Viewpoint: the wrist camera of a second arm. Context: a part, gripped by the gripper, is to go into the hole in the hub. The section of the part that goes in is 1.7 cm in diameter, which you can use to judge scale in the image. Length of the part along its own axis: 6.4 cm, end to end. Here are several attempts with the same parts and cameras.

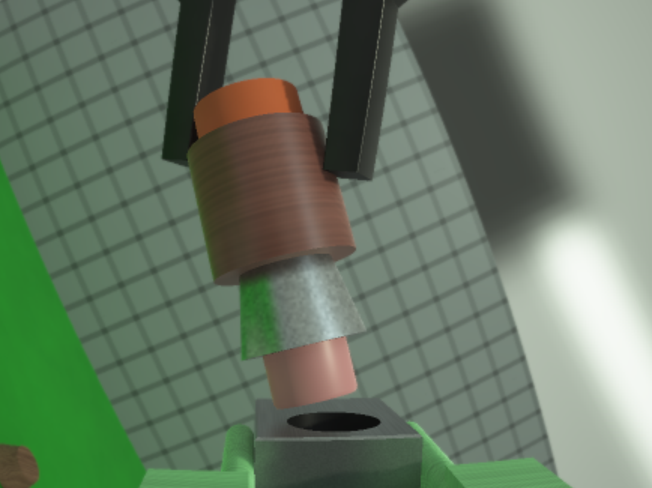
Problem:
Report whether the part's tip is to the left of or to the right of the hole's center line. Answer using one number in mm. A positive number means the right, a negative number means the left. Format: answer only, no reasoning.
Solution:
-3.5
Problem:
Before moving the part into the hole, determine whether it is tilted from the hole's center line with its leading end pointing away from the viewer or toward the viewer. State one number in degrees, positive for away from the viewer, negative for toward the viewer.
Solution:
-5.8
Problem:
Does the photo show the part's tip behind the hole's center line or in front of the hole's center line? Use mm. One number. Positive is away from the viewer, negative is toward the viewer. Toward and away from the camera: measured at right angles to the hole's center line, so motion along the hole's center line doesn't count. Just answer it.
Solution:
1.7

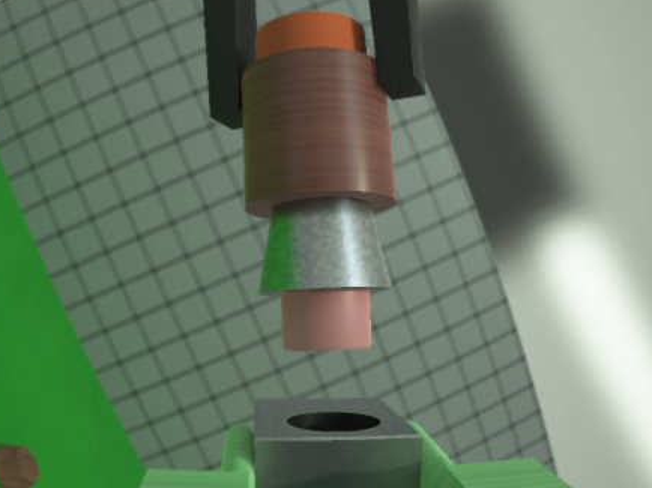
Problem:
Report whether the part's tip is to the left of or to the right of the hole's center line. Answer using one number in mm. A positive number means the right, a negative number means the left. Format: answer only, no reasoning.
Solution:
-1.6
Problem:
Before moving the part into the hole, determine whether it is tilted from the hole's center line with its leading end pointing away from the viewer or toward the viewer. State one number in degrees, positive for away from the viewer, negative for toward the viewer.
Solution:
-3.5
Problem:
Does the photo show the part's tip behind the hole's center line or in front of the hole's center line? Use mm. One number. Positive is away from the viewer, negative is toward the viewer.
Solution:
-2.2

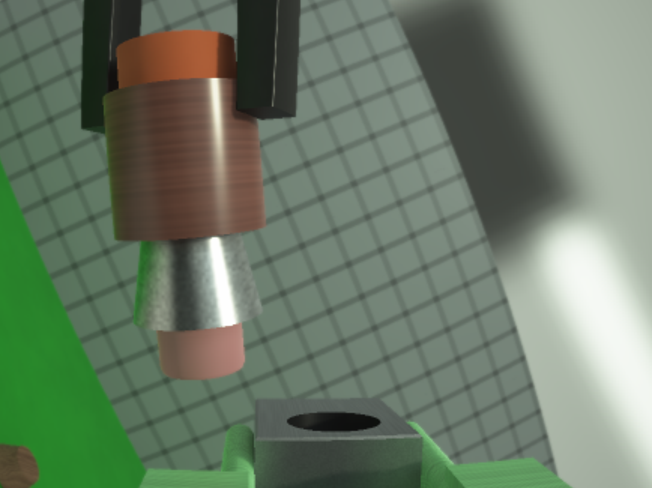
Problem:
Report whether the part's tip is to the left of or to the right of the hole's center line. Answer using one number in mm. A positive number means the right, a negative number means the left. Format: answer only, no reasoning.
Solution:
-26.1
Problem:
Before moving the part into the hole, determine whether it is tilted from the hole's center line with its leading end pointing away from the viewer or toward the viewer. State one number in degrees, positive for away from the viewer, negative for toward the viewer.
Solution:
10.0
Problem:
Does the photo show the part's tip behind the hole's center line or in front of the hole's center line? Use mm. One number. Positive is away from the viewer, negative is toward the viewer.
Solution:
3.8

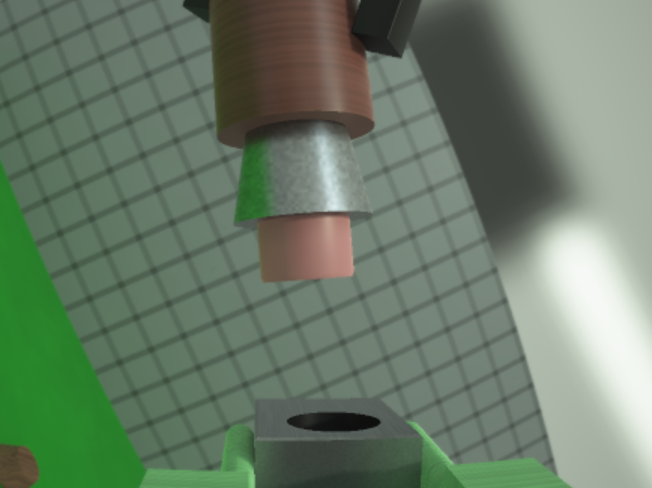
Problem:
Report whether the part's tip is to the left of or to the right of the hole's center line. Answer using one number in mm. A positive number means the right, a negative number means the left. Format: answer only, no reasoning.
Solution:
-5.3
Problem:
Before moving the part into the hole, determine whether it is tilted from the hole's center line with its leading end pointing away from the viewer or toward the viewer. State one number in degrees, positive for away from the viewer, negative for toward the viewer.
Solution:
1.1
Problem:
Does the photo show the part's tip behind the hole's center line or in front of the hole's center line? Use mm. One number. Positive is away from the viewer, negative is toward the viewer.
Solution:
-7.4
